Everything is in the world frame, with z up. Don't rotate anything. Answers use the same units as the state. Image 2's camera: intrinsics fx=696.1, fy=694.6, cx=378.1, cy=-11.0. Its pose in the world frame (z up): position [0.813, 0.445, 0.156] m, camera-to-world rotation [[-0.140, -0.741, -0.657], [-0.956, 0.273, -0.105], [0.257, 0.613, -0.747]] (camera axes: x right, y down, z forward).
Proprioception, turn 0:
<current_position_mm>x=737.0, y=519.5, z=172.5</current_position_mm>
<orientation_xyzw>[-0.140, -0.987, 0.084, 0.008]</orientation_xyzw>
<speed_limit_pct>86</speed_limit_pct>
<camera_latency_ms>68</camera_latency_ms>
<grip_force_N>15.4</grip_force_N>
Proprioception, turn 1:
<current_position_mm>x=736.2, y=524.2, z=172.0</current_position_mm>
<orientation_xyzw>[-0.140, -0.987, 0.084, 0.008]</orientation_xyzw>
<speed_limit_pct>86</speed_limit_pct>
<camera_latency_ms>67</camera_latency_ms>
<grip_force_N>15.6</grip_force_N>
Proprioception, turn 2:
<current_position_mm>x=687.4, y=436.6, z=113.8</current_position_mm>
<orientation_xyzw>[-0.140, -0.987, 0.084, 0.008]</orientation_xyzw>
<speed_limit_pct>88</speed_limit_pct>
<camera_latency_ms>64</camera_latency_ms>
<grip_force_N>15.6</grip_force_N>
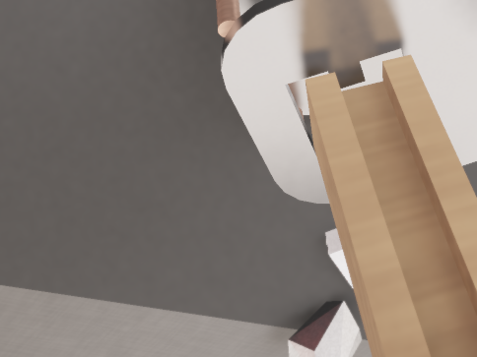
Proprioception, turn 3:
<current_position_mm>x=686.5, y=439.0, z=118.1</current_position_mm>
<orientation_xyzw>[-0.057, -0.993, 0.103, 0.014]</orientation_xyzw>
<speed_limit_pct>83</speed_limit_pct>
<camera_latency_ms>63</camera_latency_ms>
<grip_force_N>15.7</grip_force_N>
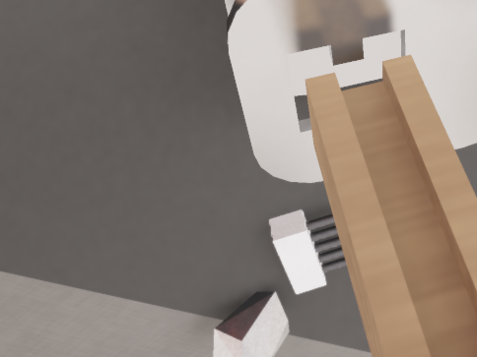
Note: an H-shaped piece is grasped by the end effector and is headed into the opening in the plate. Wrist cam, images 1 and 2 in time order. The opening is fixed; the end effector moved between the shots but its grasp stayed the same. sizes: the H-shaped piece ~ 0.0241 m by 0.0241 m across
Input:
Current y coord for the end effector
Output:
439.0
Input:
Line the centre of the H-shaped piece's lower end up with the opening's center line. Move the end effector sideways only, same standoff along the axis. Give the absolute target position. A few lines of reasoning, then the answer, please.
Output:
Now at x=686.5, y=439.0, z=118.1
Move by x=-0.8, y=0.9, z=0.0
x: 686.5 - 0.8 = 685.7
y: 439.0 + 0.9 = 439.9
z: 118.1 + 0.0 = 118.1
Answer: x=685.7, y=439.9, z=118.1
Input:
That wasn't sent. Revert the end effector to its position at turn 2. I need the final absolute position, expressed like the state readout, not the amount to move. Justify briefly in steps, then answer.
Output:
Now at x=686.5, y=439.0, z=118.1
Move by x=0.9, y=-2.4, z=-4.3
x: 686.5 + 0.9 = 687.4
y: 439.0 - 2.4 = 436.6
z: 118.1 - 4.3 = 113.8
Answer: x=687.4, y=436.6, z=113.8
